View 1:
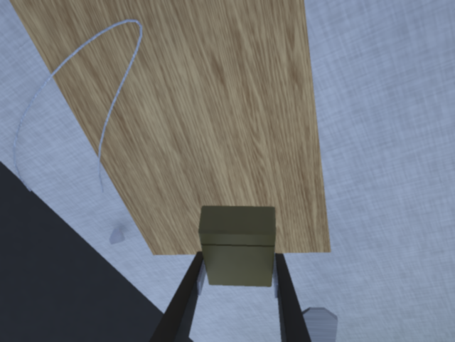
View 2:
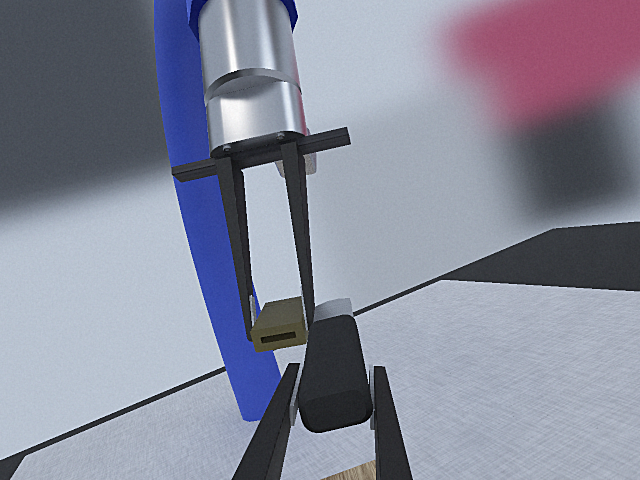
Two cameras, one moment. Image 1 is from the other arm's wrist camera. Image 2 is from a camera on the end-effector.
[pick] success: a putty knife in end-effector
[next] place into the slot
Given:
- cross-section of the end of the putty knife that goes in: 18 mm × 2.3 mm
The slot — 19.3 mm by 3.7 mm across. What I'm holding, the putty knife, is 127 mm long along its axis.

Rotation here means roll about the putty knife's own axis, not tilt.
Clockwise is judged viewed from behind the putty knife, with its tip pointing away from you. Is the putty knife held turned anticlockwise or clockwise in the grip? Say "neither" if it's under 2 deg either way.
Anticlockwise

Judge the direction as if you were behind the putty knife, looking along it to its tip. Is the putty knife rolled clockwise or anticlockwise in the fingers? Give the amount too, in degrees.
15 deg anticlockwise

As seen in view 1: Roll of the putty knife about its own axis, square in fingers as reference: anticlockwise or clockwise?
Clockwise
